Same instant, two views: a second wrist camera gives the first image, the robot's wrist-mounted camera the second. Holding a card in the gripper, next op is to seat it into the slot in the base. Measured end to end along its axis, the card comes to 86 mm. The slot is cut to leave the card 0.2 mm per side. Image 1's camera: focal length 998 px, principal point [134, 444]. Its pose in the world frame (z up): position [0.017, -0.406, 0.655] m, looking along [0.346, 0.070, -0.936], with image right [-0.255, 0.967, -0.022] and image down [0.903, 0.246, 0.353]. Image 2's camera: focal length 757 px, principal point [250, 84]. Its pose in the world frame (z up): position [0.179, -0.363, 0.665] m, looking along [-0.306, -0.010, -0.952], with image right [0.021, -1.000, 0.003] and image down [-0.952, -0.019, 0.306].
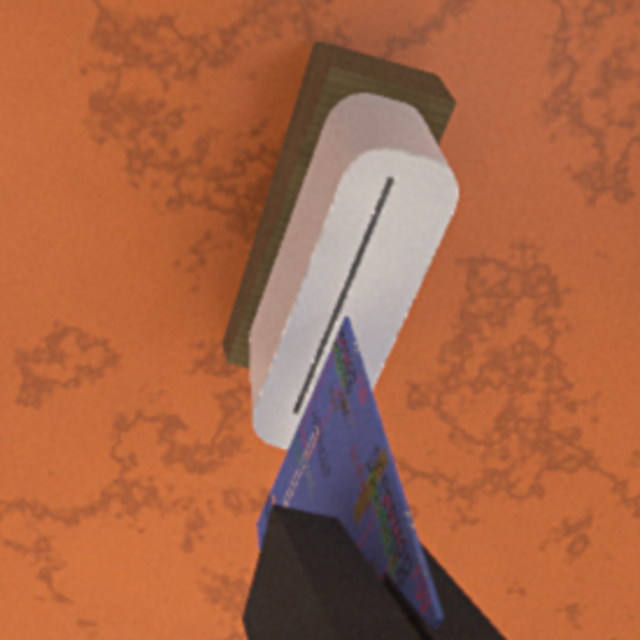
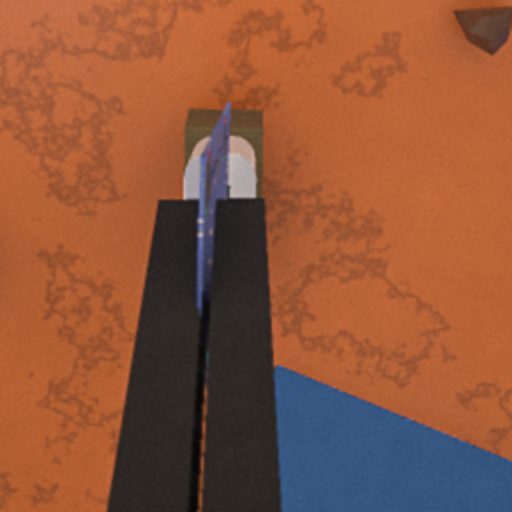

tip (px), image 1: [299, 427]
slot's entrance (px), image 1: [339, 304]
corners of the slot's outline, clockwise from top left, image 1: [386, 182], [392, 184], [299, 410], [294, 408]
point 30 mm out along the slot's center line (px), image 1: [354, 379]
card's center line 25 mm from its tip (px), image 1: [312, 496]
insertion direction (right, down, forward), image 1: [0.08, -0.56, 0.83]
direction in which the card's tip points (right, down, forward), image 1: [0.04, -0.55, 0.84]
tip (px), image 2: [226, 190]
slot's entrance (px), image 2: [226, 269]
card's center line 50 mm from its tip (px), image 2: [213, 239]
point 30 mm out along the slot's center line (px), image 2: [223, 303]
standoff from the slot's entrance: 6 mm
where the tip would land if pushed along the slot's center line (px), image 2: [226, 186]
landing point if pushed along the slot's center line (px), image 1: [297, 411]

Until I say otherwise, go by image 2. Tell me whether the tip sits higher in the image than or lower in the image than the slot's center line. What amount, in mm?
higher, 26 mm

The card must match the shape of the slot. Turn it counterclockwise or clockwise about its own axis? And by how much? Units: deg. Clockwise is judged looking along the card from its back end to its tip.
counterclockwise, 1°

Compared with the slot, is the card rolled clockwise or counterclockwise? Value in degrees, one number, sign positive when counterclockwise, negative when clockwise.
-1

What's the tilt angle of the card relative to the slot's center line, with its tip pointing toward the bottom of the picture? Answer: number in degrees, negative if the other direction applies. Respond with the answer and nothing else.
-1

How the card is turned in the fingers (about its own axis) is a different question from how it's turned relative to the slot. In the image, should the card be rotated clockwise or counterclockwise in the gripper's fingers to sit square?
counterclockwise

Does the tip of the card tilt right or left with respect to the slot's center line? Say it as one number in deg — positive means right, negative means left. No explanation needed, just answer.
2

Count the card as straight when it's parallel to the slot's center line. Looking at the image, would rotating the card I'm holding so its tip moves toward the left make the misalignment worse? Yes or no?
No
